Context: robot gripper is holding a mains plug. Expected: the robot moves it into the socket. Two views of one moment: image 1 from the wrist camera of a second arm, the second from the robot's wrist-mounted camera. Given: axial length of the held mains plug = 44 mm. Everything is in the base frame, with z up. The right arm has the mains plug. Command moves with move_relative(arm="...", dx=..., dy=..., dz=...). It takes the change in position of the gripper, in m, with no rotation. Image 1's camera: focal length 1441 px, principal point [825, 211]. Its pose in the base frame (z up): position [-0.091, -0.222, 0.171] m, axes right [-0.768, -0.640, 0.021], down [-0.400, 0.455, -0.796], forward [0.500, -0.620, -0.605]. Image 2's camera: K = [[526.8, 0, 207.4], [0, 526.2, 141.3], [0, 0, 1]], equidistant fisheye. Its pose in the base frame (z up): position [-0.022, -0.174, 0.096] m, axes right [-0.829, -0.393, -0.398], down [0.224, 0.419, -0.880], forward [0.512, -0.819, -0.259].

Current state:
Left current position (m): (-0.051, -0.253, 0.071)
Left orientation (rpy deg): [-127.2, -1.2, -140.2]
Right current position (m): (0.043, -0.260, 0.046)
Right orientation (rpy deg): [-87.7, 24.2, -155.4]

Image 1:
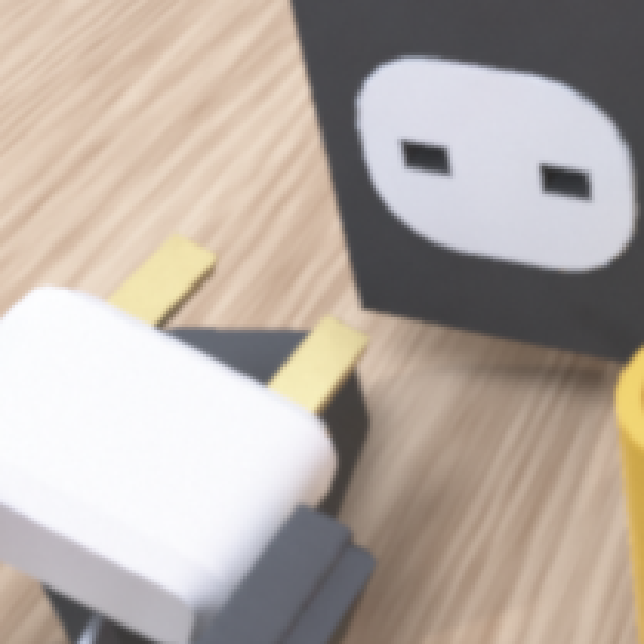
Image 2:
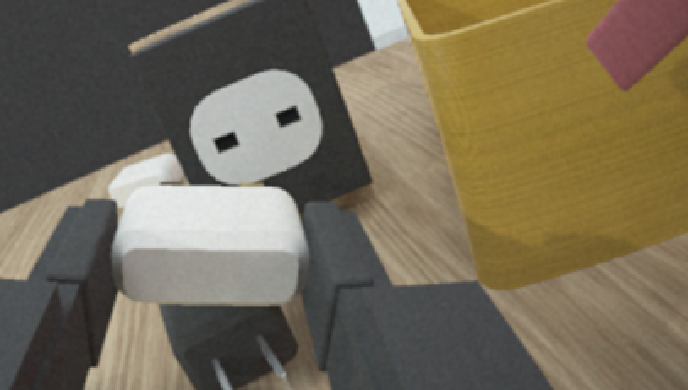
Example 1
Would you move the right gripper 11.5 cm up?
move_relative(arm="right", dx=0.000, dy=0.000, dz=0.115)
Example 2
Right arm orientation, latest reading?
[-87.7, 24.2, -155.4]
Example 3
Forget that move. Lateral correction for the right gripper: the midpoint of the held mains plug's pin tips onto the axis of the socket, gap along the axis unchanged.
move_relative(arm="right", dx=-0.016, dy=-0.007, dz=0.002)
